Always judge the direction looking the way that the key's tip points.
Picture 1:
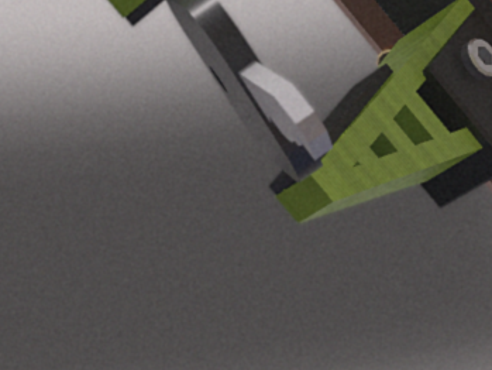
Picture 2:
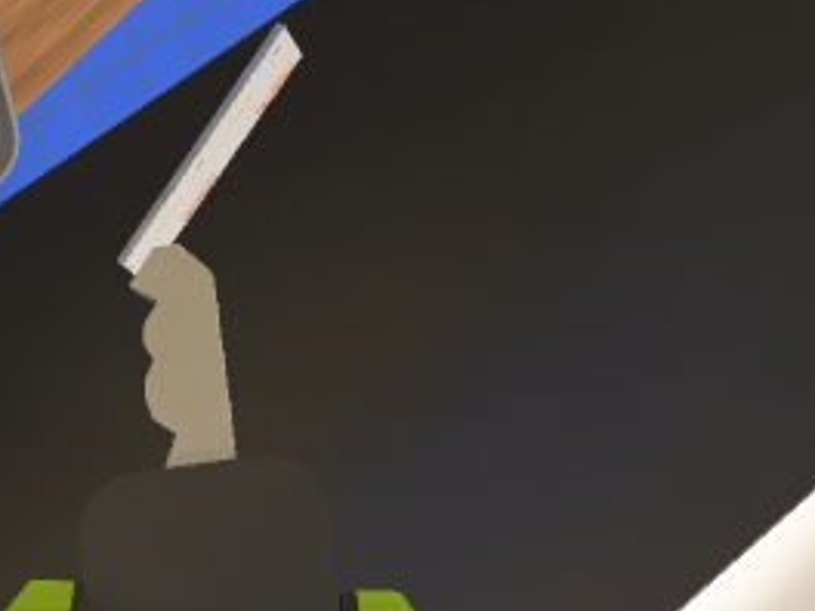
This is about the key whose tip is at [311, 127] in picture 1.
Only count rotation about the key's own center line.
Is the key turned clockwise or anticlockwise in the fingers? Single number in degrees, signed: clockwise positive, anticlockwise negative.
-7
